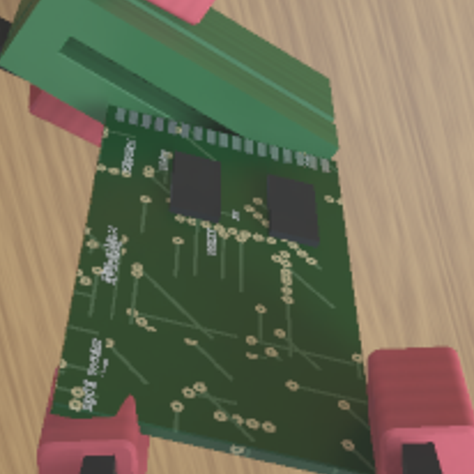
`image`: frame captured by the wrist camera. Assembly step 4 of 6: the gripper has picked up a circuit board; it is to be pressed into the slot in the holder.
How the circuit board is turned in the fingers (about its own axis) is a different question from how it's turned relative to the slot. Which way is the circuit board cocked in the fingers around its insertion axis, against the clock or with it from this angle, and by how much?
With the clock, 18.5°
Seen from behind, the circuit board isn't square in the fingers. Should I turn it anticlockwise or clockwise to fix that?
anticlockwise
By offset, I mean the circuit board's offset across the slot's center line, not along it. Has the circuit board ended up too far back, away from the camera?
Yes
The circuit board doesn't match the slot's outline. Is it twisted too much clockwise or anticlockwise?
anticlockwise
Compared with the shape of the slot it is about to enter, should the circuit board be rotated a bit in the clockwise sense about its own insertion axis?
Yes
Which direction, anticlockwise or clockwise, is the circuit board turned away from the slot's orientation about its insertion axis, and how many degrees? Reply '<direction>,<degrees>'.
anticlockwise,17.9
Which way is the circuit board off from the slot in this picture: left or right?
right
